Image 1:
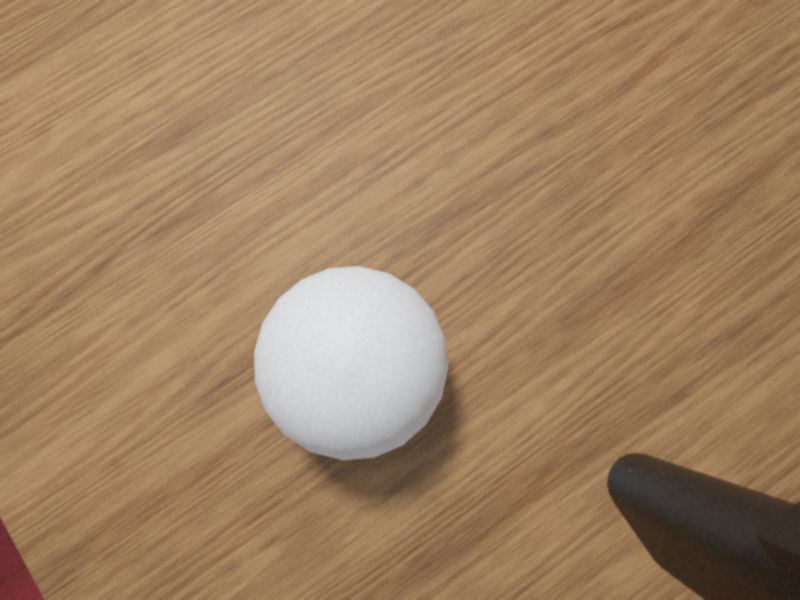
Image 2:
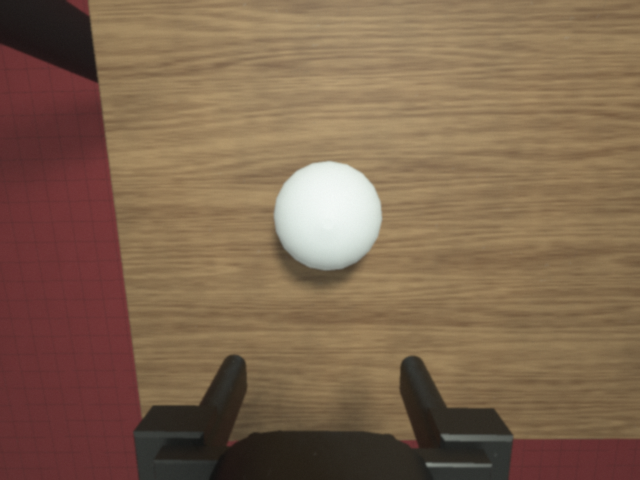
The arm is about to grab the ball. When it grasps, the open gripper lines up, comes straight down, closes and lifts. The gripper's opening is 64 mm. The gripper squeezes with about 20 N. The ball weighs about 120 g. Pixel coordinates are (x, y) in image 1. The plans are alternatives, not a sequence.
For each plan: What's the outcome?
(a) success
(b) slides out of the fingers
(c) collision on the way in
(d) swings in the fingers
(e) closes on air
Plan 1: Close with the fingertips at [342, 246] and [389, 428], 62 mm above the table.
b
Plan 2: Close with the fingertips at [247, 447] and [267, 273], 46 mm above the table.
b
